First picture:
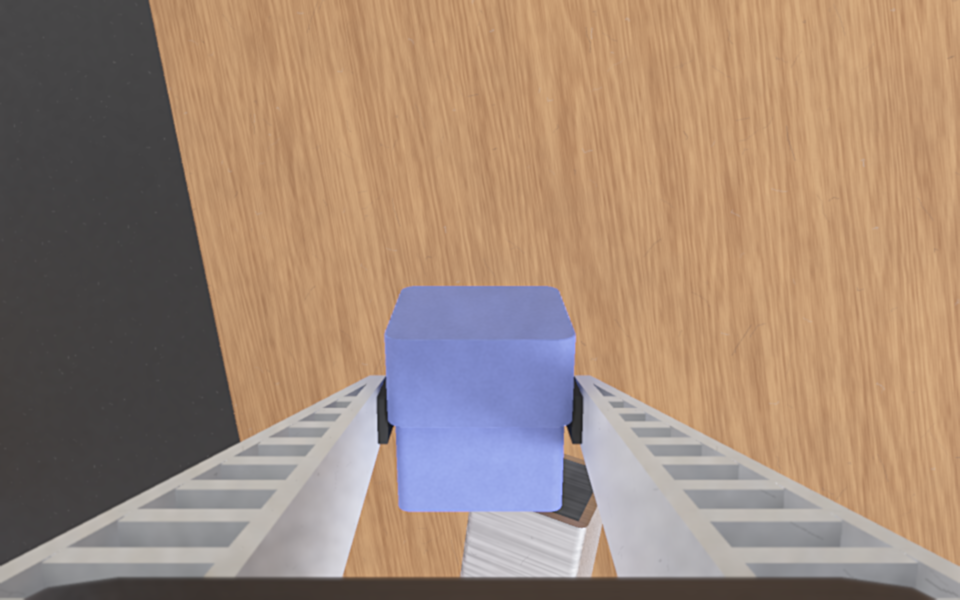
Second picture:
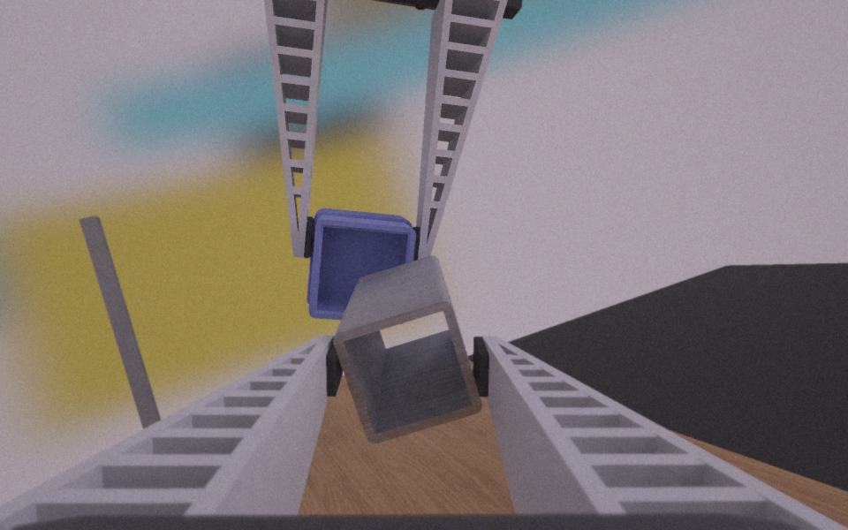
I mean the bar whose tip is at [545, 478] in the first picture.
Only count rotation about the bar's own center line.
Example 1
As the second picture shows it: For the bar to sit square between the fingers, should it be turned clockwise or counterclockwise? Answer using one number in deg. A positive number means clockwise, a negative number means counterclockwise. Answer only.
17.7

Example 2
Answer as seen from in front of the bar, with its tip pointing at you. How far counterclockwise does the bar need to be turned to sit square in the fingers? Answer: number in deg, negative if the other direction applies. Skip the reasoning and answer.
17.7

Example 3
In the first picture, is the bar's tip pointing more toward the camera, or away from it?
toward

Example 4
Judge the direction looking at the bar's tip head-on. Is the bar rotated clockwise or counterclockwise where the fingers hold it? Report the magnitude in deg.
17.7° clockwise
